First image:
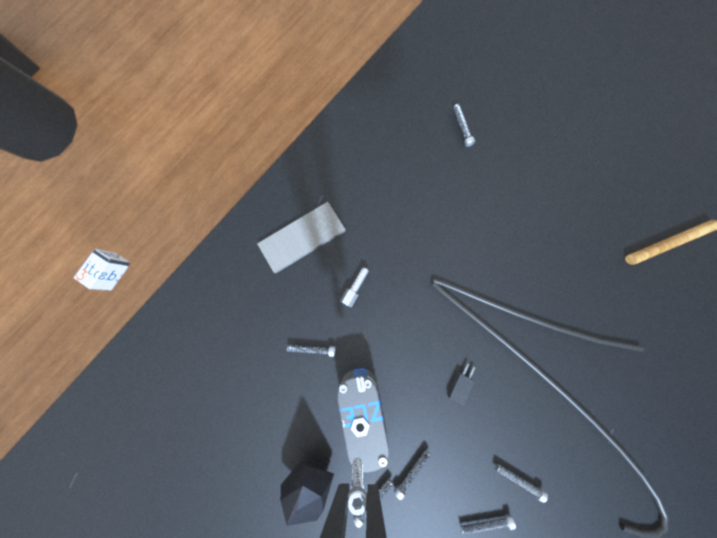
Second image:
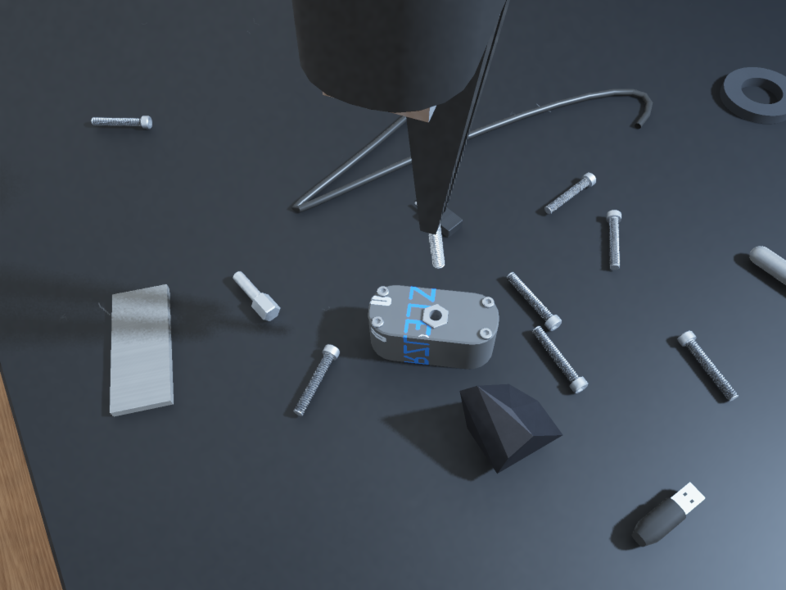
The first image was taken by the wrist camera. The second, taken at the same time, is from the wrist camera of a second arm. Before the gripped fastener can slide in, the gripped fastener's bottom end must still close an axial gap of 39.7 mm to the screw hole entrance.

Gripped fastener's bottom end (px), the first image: x=357, y=462
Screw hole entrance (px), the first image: x=360, y=427
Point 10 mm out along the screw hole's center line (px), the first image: x=359, y=434
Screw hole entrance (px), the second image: x=435, y=315
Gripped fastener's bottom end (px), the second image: x=438, y=264
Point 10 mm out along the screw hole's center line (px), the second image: x=436, y=303
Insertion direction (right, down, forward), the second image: [0.02, 0.55, 0.84]
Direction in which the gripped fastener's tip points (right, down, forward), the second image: [0.13, 0.61, 0.78]
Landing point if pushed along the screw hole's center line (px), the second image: x=435, y=315
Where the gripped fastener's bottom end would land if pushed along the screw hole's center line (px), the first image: x=360, y=427
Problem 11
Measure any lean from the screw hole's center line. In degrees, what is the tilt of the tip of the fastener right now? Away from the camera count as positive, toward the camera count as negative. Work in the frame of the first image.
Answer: +8°
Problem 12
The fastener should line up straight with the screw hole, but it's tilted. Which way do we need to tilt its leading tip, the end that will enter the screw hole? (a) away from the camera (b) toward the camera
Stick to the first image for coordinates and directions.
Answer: b
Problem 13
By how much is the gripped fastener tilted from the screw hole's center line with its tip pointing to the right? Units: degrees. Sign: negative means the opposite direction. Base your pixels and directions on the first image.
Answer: -2
